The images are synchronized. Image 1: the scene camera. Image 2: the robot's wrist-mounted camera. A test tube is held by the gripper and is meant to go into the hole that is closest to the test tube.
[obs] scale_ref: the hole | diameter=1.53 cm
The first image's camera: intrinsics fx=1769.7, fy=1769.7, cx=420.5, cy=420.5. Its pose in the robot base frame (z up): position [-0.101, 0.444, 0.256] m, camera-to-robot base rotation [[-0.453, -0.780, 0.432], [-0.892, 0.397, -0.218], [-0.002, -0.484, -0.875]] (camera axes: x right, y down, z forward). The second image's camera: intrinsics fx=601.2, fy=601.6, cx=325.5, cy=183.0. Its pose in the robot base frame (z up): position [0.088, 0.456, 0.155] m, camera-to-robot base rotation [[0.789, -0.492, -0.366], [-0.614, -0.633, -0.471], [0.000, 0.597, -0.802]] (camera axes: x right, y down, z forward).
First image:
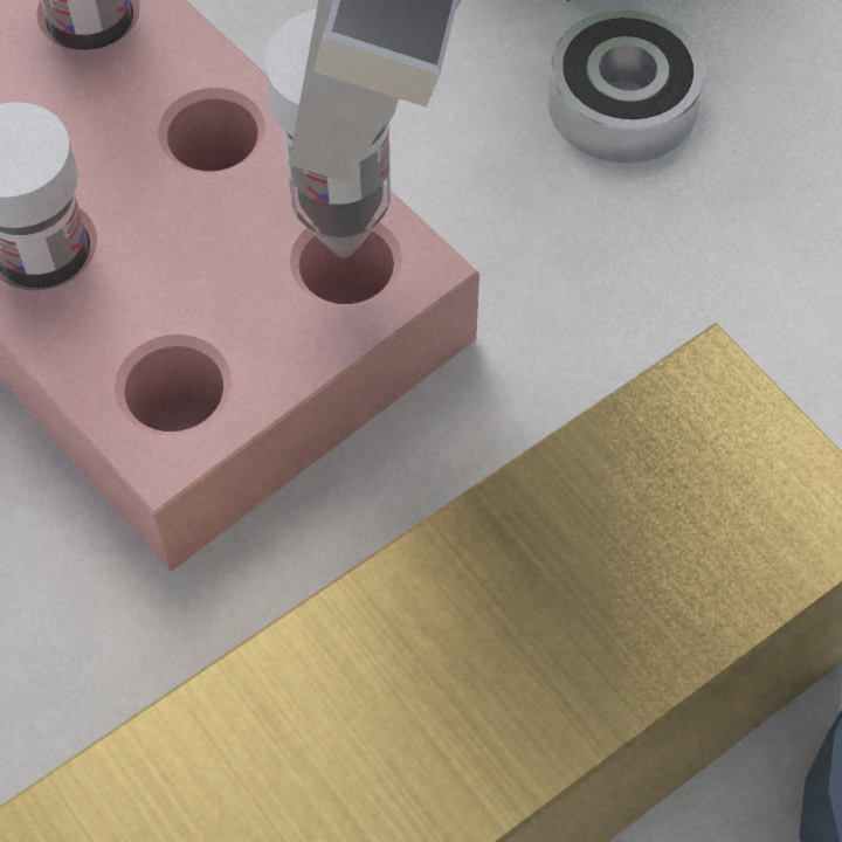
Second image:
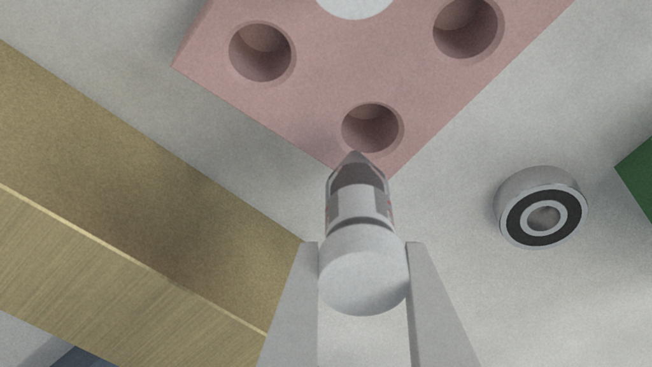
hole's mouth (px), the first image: (346, 259)
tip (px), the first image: (344, 247)
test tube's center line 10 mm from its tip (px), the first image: (341, 209)
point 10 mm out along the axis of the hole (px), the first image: (343, 223)
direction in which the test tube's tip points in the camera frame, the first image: [0.00, 0.48, 0.87]
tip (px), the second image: (354, 156)
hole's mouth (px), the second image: (370, 131)
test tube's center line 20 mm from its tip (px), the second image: (358, 206)
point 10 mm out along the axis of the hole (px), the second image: (372, 153)
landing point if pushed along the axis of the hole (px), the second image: (353, 135)
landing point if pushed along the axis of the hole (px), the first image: (346, 283)
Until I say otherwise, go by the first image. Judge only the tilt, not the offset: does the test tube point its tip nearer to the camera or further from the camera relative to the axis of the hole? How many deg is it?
0.0 deg
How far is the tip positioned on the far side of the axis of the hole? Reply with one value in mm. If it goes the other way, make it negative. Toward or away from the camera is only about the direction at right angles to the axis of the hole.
-4.5
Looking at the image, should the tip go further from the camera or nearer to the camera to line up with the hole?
further
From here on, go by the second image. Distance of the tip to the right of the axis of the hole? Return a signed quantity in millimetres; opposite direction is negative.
-4.5
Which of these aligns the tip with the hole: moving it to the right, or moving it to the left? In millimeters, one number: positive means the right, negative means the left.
4.5
